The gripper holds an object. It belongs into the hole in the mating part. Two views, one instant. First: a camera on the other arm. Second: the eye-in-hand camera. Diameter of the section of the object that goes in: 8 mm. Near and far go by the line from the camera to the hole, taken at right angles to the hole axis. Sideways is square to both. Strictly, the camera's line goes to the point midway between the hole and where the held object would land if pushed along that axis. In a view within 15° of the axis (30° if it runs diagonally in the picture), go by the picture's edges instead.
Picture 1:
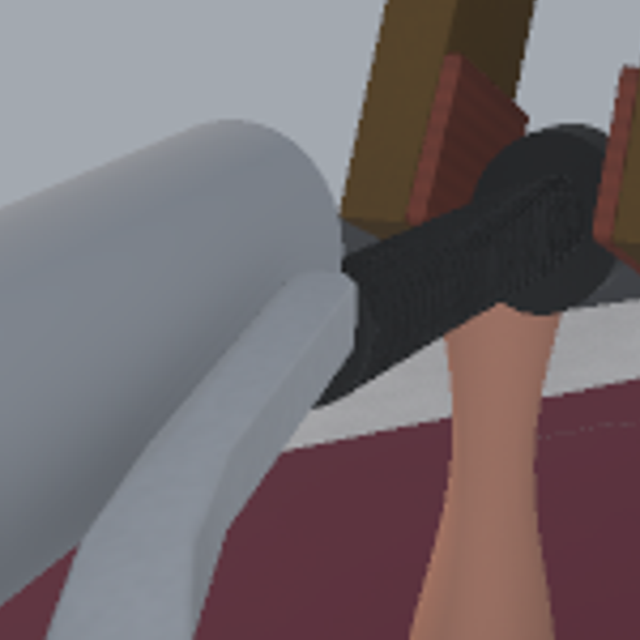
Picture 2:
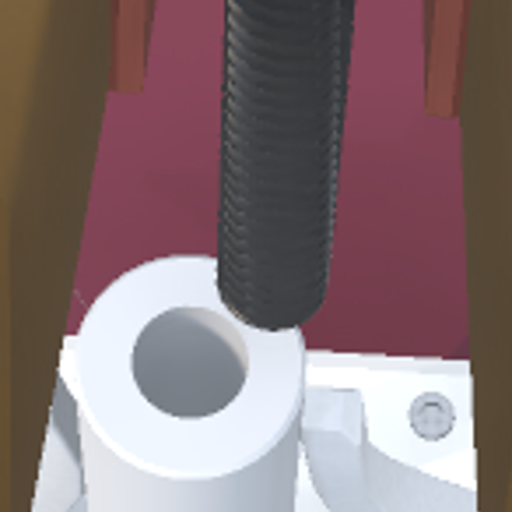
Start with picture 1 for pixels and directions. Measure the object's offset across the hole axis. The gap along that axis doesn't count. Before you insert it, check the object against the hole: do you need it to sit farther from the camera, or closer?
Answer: Farther
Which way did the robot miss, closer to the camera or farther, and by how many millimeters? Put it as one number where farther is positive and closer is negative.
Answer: -1.5 mm
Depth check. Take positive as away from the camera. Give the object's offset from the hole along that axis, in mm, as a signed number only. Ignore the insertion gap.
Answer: -1.5
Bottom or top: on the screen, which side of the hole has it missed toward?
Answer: bottom
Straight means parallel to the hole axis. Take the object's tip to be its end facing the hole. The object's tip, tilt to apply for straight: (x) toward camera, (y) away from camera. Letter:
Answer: y
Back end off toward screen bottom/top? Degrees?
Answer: Toward screen bottom, 5°
